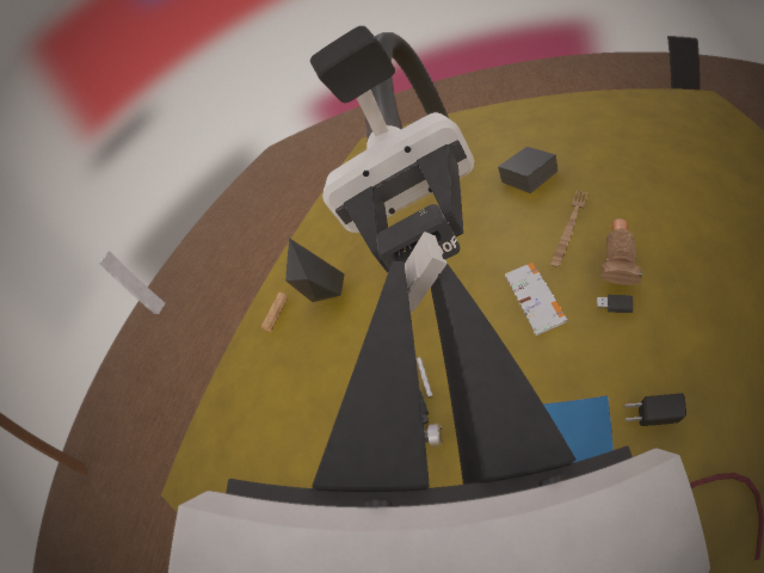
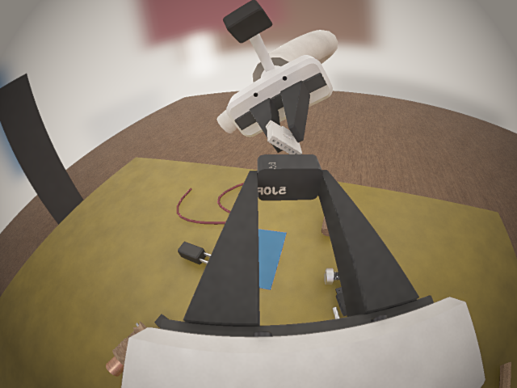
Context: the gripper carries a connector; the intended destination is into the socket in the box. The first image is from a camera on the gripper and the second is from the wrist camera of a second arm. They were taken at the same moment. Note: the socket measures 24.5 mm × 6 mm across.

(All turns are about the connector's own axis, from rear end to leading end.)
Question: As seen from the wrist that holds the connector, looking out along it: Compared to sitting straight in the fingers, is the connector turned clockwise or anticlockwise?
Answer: clockwise
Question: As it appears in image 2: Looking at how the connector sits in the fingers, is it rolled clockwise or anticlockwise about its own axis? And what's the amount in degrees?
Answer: anticlockwise, 24°
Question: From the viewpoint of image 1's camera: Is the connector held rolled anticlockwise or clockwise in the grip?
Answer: clockwise
